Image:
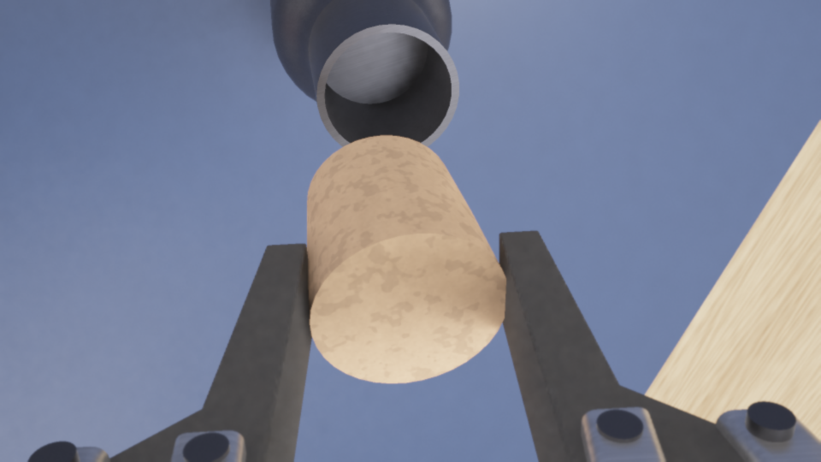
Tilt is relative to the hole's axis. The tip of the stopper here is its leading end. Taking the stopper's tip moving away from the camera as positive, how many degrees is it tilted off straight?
-6°
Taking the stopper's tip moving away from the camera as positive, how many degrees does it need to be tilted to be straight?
6°
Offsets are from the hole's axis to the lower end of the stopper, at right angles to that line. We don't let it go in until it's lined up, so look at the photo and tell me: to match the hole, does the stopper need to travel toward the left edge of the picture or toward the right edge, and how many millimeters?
Toward the right edge, 8.3 mm
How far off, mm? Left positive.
8.3 mm
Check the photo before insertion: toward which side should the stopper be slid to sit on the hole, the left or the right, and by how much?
The right, 8.3 mm
